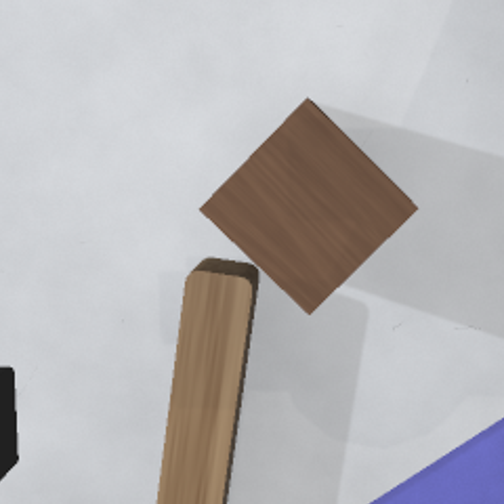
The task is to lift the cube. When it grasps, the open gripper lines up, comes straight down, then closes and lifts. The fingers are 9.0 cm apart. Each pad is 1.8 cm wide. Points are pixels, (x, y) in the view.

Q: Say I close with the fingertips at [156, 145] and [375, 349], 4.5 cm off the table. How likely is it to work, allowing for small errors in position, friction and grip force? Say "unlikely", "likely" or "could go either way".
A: could go either way
